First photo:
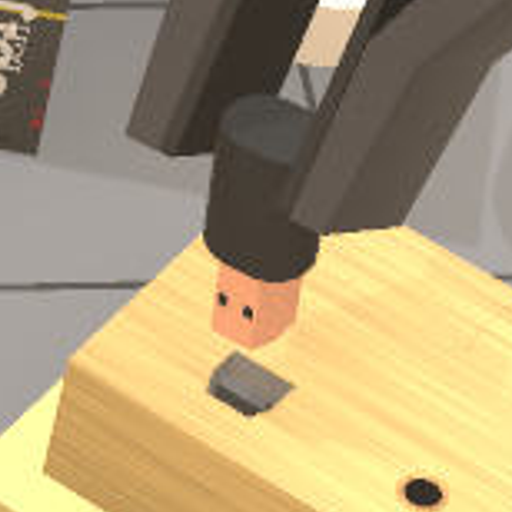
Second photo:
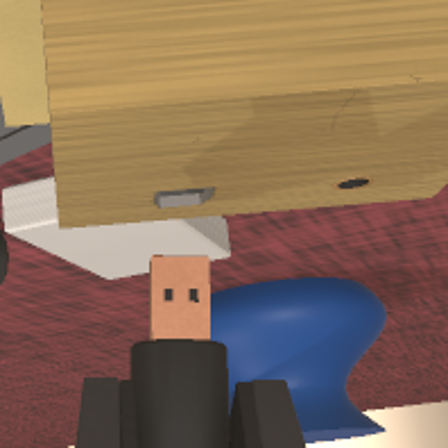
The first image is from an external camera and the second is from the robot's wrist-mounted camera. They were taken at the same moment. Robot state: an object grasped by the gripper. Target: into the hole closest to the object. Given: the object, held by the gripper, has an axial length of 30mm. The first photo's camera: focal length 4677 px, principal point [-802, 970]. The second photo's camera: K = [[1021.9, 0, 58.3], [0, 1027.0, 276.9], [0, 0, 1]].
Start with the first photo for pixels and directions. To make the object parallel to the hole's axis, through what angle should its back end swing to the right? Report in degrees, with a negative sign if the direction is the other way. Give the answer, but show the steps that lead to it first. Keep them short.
Tip at [248, 324]
20 mm back along its center line: [267, 195]
If it were straight, that would be at [281, 203]
The difference has a component of 16.0 px to the left
At about 8.96 px/mm, that's 16.0 / 8.96 = 1.8 mm
Its back end leans asin(1.8 / 20) = 5° that way, so its tip points to the right
Answer: 5
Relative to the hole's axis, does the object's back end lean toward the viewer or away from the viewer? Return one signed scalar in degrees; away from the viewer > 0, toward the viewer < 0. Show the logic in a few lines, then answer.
Tip at [248, 324]
20 mm back along its center line: [267, 195]
If it were straight, that would be at [281, 203]
The difference has a component of 4.7 px away from the viewer
At about 6.27 px/mm, that's 4.7 / 6.27 = 0.7 mm
Its back end leans asin(0.7 / 20) = 2° that way, so its tip points toward the viewer
Answer: 2
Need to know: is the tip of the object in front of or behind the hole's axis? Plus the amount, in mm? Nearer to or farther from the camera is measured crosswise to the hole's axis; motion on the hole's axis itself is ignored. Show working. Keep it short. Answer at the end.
The first photo: tip at [248, 324], hole at [246, 386]
The second photo: tip at [177, 261], hole at [183, 197]
Let g be the gap along the axis, d the offset away from the first photo's camera, and s the offset to the right in the first photo
s ≈ -1.7 mm
In the first photo it looks 7.0 mm out along the axis: 0.69 g + 0.72 d = 7.0
In the second photo it looks 8.9 mm out along the axis: 0.95 g - 0.29 d - 0.08 s = 8.9
Solving: g = 9.4 mm, d = 0.7 mm
Answer: 0.7 mm behind
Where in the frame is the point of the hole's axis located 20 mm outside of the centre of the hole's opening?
[279, 268]
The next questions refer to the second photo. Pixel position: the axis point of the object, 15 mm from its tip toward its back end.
[178, 366]
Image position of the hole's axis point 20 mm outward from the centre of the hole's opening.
[198, 334]
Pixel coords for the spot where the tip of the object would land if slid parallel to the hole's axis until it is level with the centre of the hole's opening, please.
[170, 199]
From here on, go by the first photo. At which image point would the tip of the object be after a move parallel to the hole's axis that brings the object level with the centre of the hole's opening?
[233, 379]
